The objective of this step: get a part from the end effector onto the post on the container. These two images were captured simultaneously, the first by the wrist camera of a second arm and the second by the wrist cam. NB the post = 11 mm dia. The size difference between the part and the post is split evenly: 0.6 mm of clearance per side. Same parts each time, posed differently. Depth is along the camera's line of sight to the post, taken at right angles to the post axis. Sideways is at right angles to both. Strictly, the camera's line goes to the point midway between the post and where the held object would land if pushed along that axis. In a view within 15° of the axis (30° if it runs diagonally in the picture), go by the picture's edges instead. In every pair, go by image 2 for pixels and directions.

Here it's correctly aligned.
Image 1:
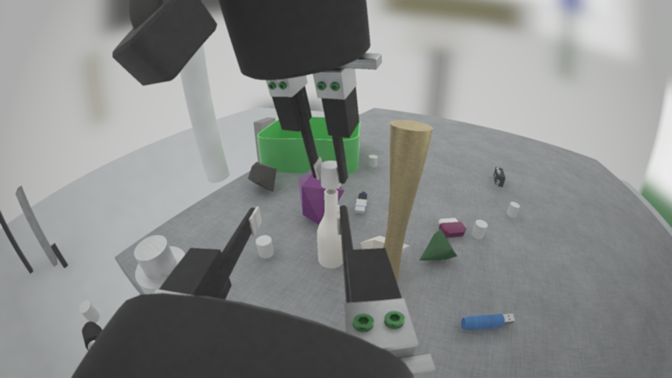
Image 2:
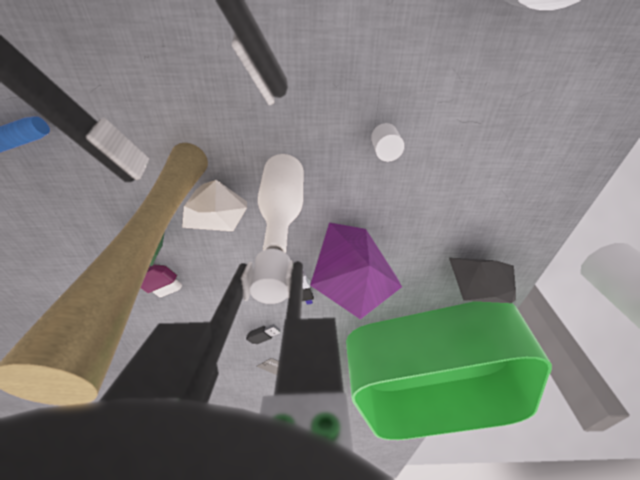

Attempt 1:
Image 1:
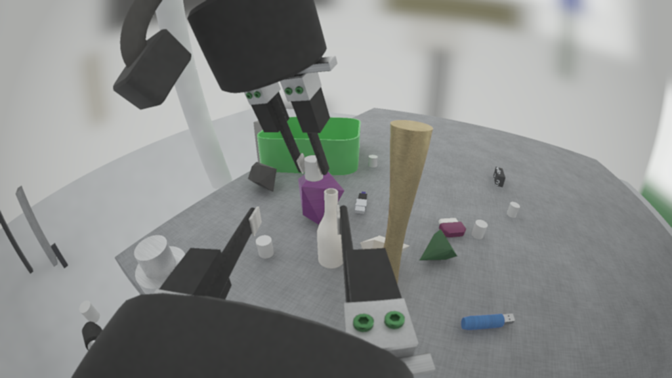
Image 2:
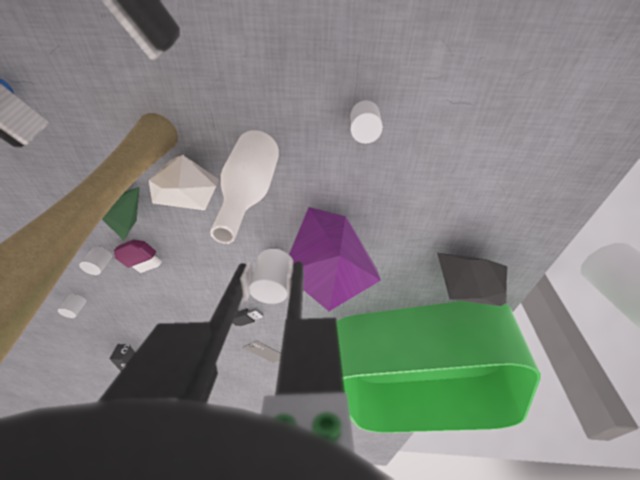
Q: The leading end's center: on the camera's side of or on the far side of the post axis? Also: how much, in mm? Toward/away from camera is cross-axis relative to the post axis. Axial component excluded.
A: far side, 3.7 mm

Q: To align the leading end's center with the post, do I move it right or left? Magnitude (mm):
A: left, 26.1 mm
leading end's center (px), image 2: (275, 260)
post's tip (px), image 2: (222, 235)
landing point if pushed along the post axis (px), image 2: (276, 256)
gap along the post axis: 2.9 mm

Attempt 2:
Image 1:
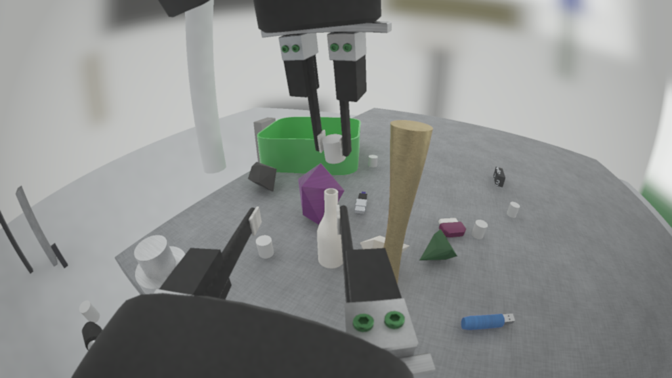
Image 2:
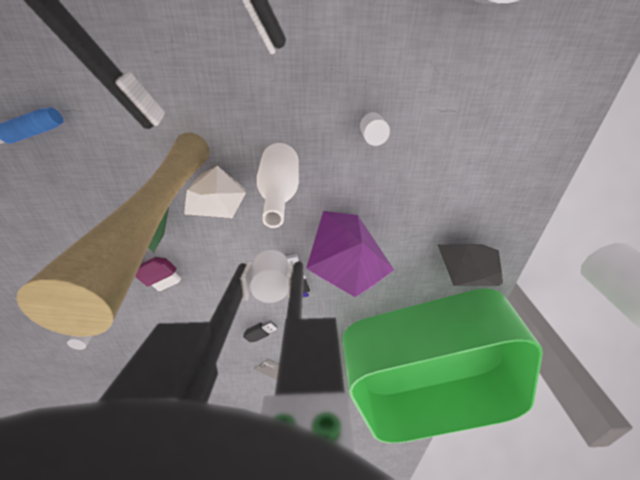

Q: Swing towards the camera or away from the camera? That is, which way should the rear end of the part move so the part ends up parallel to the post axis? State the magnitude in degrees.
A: away, 11°

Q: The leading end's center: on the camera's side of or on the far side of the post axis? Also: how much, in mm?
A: far side, 8.6 mm

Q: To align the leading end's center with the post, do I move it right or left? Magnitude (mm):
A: left, 1.8 mm
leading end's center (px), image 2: (271, 265)
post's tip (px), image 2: (272, 219)
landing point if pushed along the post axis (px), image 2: (274, 232)
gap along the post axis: 26.5 mm

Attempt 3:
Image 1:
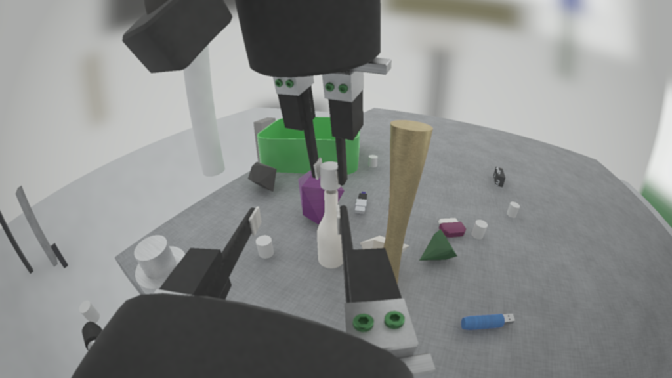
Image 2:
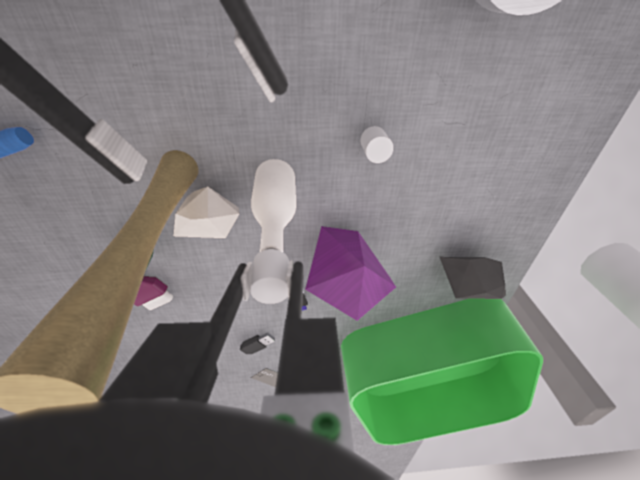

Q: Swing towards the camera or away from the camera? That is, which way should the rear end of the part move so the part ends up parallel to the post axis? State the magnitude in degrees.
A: 0°

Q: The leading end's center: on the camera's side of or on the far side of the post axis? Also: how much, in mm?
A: camera's side, 0.3 mm

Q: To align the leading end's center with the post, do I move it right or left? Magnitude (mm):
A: left, 0.2 mm
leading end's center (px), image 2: (271, 261)
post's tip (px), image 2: (271, 254)
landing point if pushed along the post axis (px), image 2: (271, 254)
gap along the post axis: 5.4 mm
